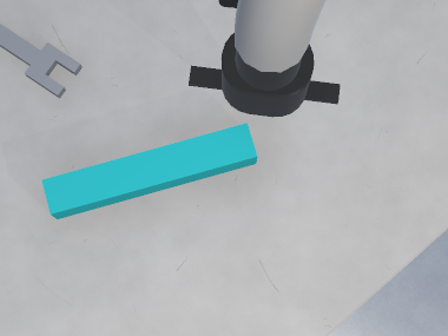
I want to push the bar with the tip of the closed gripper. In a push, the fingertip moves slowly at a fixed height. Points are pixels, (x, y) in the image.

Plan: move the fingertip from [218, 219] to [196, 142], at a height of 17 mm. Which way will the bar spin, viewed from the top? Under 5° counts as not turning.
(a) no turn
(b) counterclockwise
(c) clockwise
b
